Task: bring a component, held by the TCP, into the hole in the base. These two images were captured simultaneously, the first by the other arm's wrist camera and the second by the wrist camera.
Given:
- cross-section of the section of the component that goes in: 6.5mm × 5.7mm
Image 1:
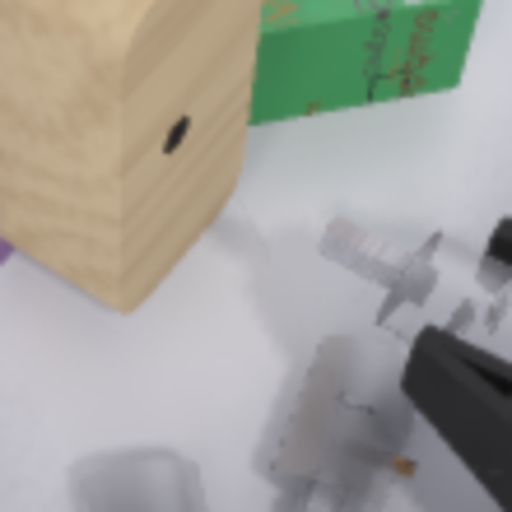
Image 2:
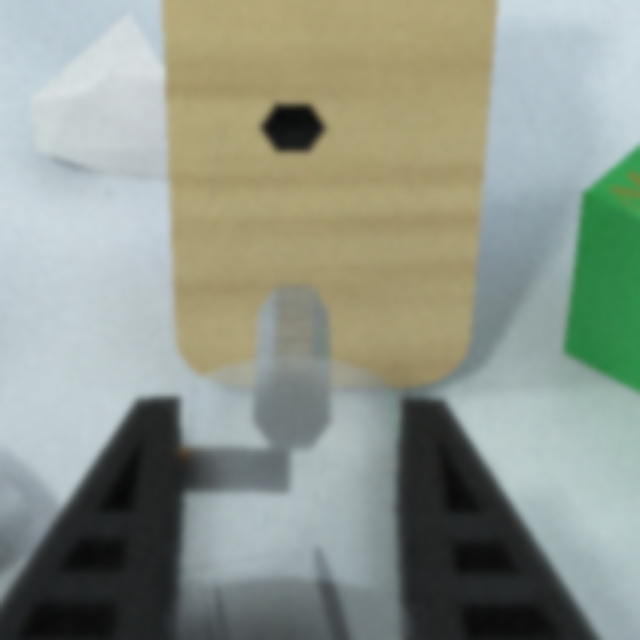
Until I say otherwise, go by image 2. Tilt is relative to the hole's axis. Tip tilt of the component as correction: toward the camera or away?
As correction, the tip should be tilted 5° toward the camera.
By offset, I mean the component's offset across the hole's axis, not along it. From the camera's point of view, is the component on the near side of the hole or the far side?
The far side.
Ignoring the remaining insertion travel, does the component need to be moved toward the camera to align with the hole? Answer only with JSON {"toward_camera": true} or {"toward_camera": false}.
{"toward_camera": true}
